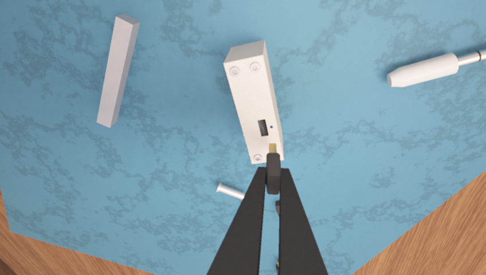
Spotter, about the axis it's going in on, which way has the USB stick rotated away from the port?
Clockwise
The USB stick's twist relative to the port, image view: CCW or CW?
CW
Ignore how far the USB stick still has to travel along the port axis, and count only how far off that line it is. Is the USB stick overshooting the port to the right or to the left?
right
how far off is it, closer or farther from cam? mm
farther, 10.7 mm
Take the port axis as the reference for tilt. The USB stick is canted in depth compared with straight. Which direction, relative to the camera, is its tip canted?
Toward the camera
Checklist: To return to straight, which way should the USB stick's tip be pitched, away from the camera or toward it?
The tip should be pitched 3° away from the camera.
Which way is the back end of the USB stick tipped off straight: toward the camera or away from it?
The back end is tipped away from the camera.
